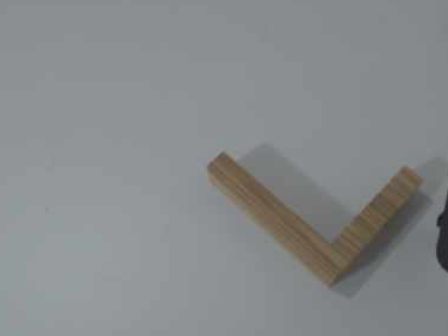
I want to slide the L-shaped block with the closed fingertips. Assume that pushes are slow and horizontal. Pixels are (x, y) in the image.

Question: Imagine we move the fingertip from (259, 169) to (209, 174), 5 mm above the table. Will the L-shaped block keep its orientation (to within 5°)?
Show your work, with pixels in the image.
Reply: In the image, it goes mostly left.
The center of mass is at (315, 218). Projected to the push's height, it's at (313, 222).
The push's line passes above the center of mass.
Pushing left, above the center of mass, turns it counterclockwise.
Answer: No
